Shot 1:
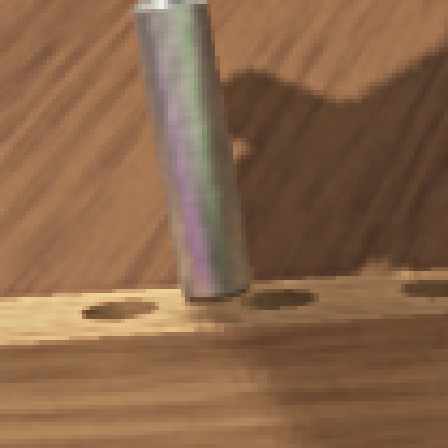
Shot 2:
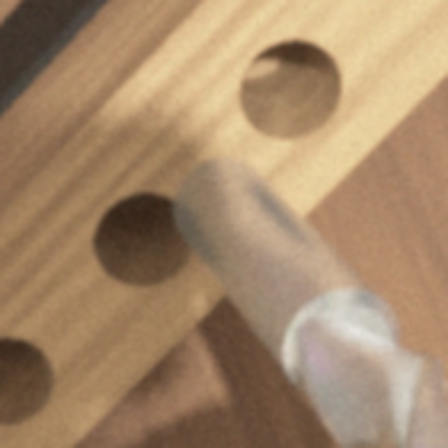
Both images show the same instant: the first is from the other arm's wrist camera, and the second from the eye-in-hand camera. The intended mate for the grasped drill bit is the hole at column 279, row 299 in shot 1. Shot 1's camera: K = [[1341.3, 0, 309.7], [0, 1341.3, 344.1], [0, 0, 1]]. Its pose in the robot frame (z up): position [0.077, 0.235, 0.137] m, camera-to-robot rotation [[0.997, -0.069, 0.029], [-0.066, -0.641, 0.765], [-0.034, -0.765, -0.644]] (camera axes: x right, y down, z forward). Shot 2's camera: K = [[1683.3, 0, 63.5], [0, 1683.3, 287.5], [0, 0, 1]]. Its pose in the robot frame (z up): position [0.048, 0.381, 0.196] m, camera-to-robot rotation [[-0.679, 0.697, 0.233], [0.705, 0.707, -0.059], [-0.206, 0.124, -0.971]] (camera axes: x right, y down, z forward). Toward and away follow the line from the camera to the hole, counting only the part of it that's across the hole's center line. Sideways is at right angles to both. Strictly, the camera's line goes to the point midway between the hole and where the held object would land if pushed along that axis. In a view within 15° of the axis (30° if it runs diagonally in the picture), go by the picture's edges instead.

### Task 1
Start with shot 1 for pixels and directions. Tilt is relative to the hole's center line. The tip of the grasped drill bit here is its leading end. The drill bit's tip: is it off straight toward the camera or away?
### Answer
Toward, by 1.7°.
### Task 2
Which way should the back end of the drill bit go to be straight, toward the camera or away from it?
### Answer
Toward the camera, by 1.7°.
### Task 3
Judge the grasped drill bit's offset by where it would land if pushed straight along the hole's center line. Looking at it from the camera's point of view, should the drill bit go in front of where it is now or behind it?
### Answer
front
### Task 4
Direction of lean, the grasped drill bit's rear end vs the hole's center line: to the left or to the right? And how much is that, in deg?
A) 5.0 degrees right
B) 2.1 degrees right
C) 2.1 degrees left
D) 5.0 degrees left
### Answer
D
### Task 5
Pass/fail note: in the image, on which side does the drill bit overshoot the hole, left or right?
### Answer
Left
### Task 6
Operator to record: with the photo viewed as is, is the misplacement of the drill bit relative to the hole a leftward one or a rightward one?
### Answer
Leftward
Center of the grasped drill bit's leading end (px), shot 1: (218, 294)
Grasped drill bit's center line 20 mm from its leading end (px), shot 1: (192, 145)
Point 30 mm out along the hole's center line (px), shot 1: (263, 66)
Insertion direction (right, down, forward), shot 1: [0.06, 0.96, 0.28]
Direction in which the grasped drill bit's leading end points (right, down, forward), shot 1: [0.15, 0.96, 0.25]
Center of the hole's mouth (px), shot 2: (144, 240)
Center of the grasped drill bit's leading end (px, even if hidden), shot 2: (218, 201)
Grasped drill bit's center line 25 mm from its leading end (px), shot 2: (294, 290)
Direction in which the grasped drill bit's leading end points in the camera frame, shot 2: [-0.18, -0.35, 0.92]
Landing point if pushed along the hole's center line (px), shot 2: (217, 199)
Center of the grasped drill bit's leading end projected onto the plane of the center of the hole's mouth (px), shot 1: (218, 298)
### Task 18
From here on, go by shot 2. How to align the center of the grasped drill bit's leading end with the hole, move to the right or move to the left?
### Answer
Left
